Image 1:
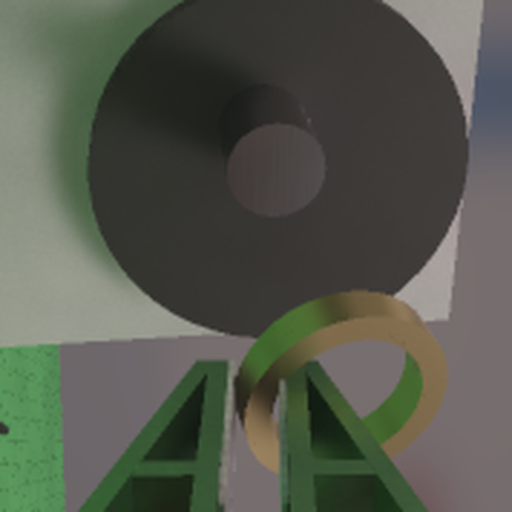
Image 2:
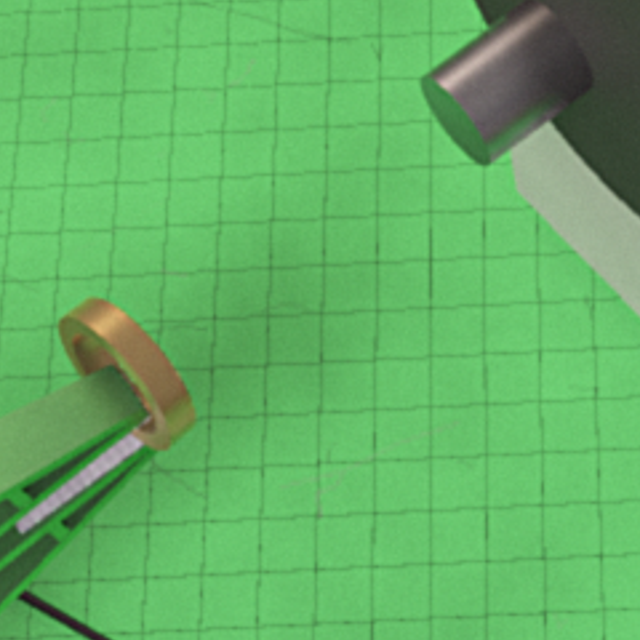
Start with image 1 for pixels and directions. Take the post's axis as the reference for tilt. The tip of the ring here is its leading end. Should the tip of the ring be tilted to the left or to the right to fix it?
The tip should be tilted to the right.
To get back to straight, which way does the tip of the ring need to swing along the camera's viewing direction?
Away from the camera
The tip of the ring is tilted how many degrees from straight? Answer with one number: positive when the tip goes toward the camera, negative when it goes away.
+9°
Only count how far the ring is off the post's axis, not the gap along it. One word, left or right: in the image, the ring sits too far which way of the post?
left
